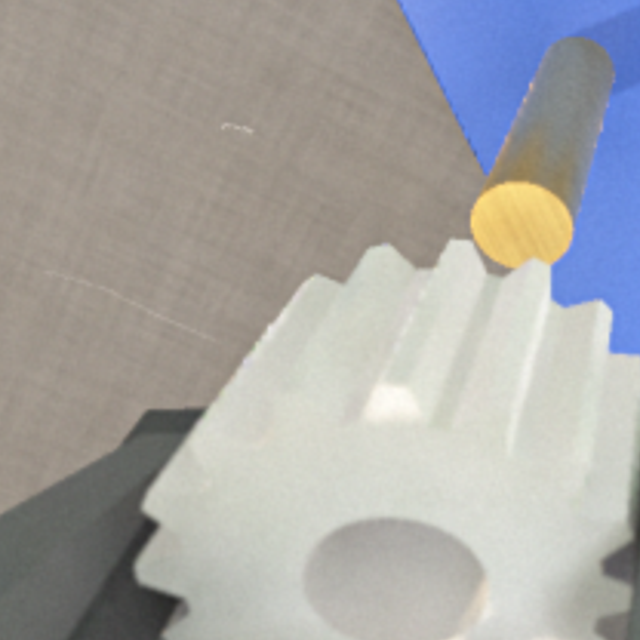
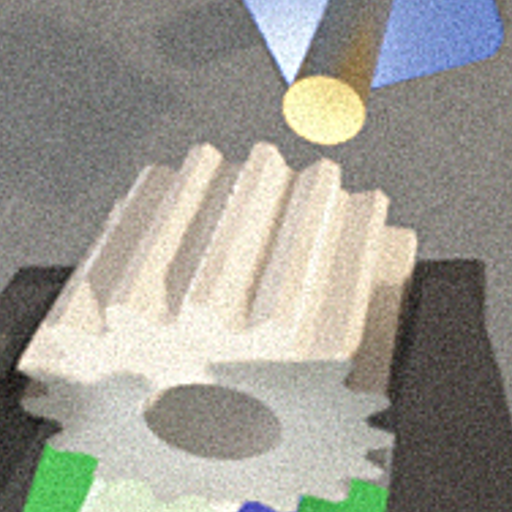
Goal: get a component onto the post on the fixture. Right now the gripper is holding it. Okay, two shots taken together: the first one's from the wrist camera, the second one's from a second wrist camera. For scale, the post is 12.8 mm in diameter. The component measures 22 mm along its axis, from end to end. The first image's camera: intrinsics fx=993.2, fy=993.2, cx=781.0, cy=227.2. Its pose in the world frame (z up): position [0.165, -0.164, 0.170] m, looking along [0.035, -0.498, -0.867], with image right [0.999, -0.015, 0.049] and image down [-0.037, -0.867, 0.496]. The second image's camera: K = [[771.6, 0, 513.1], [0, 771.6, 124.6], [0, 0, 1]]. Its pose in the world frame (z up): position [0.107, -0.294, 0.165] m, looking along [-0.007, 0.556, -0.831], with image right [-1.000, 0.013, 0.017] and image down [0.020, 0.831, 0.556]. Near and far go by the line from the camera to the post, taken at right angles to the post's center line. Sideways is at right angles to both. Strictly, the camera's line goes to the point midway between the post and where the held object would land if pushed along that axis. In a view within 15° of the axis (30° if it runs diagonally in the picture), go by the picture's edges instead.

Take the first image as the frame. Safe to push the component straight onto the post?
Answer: No. Swing the component's tail end 4 degrees away from the camera, pivoting on its leading end. Then slide it straight on.
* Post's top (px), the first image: [522, 227]
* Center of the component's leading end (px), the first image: [459, 410]
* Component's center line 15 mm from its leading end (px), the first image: [420, 519]
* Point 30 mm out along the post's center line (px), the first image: [469, 374]
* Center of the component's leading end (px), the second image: [271, 259]
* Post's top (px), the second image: [324, 110]
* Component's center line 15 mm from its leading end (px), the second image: [235, 362]
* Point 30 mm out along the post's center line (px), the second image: [280, 236]
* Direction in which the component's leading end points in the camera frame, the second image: [0.01, -0.61, 0.80]
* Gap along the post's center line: 34.8 mm
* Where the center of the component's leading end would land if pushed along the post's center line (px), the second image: [323, 108]
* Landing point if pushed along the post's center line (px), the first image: [522, 230]

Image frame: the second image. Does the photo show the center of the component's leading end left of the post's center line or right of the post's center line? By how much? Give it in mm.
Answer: 0.2 mm left
